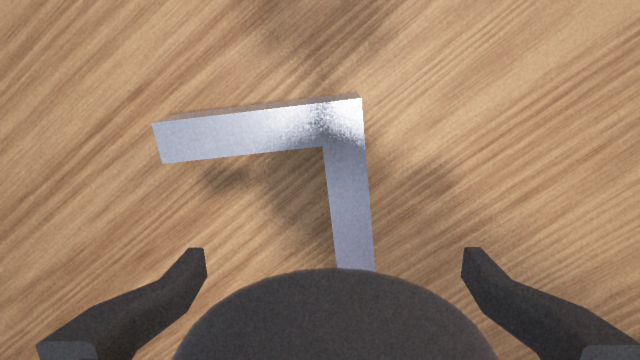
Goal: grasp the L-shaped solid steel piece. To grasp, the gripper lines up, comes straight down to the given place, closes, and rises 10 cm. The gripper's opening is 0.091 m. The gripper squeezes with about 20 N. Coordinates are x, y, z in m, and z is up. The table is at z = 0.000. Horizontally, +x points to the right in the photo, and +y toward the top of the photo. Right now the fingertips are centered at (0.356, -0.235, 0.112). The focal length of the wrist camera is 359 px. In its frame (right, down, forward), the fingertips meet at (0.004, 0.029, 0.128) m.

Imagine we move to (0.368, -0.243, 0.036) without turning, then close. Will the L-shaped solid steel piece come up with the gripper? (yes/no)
no
